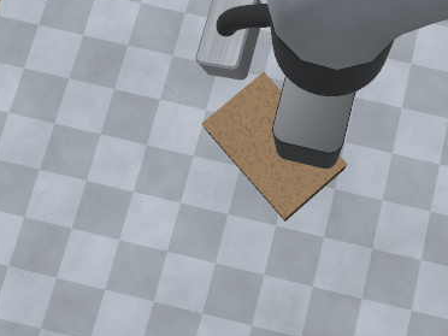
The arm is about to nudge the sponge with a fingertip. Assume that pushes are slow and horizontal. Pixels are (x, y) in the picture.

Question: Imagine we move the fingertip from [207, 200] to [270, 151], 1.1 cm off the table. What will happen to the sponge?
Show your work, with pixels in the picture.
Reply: In the picture, it goes mostly right.
The center of mass is at [274, 146].
The push's line passes through the center of mass.
Pushing right, through the center of mass, slides it with almost no turn.
Answer: It slides along with almost no turn.
